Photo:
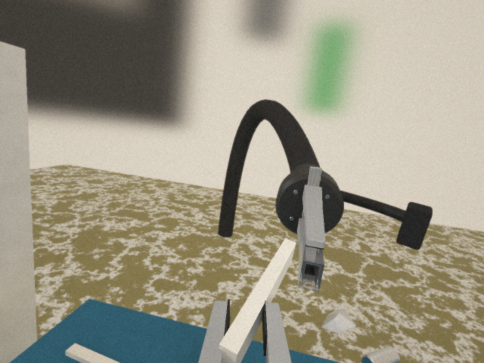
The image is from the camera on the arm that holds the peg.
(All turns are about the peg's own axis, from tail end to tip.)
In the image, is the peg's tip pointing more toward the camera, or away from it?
away
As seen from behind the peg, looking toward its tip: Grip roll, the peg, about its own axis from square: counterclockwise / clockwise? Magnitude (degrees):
9° clockwise
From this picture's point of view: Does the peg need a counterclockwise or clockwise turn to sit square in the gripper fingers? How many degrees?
9° counterclockwise
